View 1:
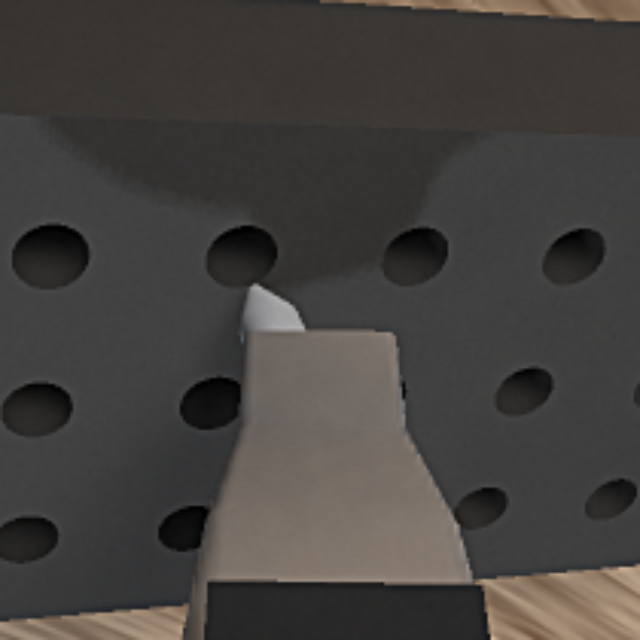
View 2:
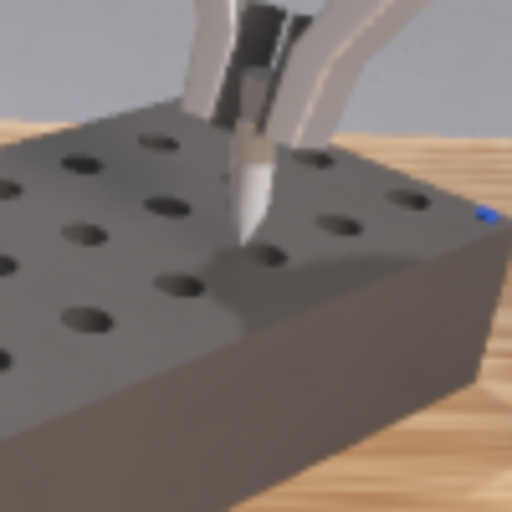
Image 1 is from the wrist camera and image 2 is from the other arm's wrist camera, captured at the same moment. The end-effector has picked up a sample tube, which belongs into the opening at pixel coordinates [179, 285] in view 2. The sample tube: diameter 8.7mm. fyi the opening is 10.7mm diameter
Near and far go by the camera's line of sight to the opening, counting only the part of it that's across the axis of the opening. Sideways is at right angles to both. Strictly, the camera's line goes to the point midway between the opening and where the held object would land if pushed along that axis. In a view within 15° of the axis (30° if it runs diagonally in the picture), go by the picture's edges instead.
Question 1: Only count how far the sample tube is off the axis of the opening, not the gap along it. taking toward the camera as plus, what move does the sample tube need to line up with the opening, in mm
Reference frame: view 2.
+22.9 mm
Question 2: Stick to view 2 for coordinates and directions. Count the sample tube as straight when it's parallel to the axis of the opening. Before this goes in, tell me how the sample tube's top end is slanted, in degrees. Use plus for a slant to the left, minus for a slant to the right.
+2°
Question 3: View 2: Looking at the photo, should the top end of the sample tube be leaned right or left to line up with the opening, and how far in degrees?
Right, 2°
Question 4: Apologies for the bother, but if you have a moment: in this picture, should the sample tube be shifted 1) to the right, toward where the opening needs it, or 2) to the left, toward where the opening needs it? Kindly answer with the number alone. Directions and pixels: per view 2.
2
